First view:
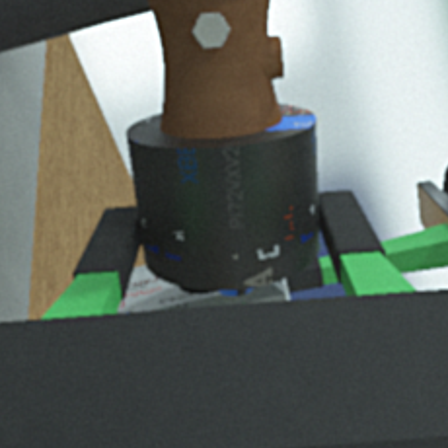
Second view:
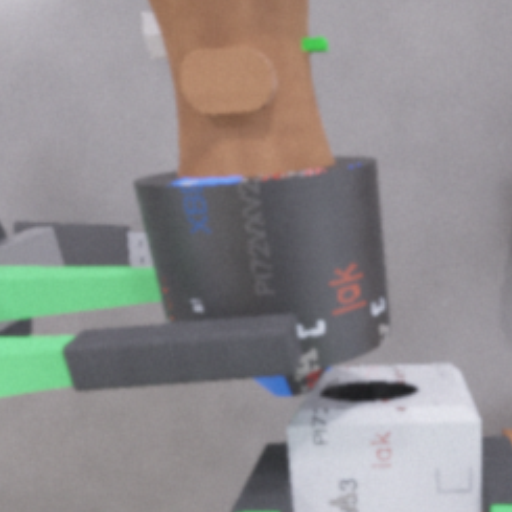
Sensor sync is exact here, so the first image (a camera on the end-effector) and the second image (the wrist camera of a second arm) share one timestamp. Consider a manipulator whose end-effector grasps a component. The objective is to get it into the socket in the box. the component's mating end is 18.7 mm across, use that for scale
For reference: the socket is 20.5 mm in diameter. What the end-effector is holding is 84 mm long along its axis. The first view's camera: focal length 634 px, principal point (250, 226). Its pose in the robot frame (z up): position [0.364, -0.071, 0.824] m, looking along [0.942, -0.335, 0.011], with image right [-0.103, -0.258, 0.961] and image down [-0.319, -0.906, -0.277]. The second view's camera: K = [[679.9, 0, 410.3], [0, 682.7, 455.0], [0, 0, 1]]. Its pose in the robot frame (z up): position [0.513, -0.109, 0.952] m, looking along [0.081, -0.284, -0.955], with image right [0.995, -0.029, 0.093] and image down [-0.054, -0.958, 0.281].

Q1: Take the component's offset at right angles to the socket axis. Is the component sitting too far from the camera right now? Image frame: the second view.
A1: No
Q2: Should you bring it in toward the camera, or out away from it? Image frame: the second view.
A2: Out away from it
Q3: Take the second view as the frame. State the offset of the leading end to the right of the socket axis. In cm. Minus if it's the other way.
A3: -1.53
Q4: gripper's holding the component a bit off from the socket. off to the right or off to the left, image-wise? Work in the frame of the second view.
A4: to the left
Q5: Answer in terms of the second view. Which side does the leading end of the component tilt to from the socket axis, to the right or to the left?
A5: Right
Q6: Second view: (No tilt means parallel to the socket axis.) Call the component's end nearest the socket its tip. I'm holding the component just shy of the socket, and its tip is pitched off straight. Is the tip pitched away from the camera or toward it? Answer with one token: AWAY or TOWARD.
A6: AWAY
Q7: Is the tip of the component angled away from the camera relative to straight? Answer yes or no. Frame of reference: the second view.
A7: yes
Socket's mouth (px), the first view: (216, 275)
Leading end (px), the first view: (235, 287)
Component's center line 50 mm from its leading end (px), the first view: (217, 74)
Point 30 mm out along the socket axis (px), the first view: (186, 166)
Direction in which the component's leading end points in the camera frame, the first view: [0.07, 0.92, 0.38]
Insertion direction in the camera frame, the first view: [0.23, 0.91, 0.33]
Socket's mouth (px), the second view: (369, 390)
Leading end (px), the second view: (293, 388)
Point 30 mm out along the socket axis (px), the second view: (362, 237)
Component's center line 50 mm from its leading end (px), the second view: (247, 101)
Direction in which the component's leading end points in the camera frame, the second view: [0.07, 0.88, 0.46]
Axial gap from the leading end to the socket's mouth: 0.22 cm
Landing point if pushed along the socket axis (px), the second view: (293, 399)
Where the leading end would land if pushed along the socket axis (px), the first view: (237, 295)
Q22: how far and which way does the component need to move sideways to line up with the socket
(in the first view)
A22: 3.8 mm left
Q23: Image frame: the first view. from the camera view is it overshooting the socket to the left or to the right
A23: to the right
